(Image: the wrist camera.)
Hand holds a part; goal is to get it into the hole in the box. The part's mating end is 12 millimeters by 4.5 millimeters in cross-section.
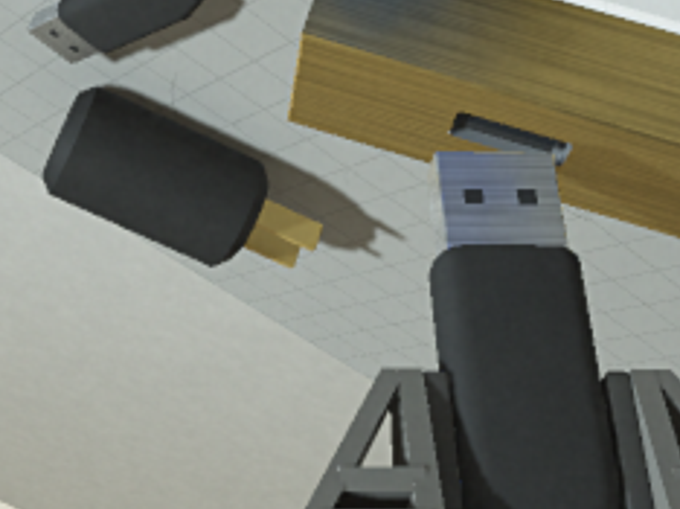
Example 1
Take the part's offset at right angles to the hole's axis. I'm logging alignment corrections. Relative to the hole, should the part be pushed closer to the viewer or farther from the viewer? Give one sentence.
It should be pushed farther from the viewer.

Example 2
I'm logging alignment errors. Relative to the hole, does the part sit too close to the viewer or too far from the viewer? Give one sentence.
It sits too close to the viewer.

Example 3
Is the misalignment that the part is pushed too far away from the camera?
No

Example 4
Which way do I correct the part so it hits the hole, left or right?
right

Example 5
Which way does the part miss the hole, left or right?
left

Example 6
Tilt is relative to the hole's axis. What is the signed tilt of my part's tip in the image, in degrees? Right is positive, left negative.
-19.0°

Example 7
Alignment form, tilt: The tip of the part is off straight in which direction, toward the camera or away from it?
The tip is off straight by 7.0° away from the camera.

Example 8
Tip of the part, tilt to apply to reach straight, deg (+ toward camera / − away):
7.0°
